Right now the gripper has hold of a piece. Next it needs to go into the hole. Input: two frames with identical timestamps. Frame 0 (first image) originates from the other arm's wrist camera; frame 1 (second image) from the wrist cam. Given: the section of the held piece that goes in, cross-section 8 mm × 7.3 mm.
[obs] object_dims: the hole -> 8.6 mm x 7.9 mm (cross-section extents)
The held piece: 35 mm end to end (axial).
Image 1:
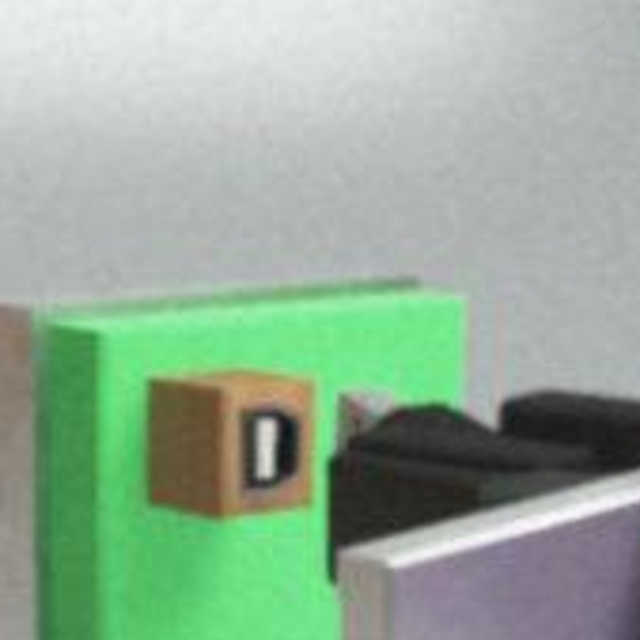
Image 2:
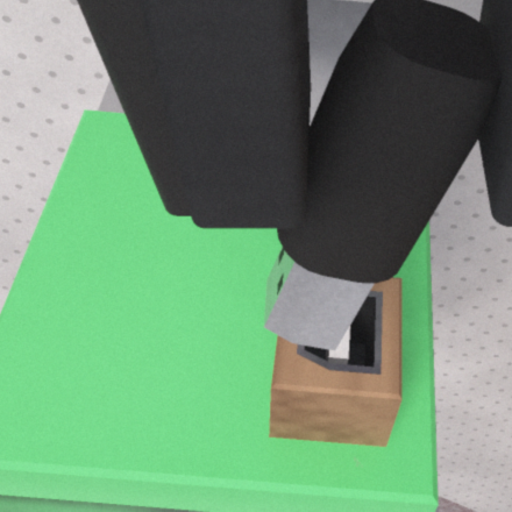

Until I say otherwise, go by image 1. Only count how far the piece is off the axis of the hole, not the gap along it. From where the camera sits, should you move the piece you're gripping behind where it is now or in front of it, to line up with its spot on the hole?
In front
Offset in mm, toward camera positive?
-3.9 mm
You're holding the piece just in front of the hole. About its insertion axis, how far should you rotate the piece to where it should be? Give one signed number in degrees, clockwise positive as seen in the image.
+3°
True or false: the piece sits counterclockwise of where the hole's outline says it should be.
True.
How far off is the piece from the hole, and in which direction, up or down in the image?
4.8 mm up
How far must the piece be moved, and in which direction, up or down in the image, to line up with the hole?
4.8 mm down
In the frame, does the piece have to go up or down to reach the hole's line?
It has to go down in the frame.
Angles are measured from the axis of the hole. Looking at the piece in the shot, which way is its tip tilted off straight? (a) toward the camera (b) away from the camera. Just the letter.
b
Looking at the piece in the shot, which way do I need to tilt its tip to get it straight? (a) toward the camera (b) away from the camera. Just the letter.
a
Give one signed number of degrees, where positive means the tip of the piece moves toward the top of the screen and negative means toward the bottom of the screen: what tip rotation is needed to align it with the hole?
-12
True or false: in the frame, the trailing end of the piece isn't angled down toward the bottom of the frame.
False
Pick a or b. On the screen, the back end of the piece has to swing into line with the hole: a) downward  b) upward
b
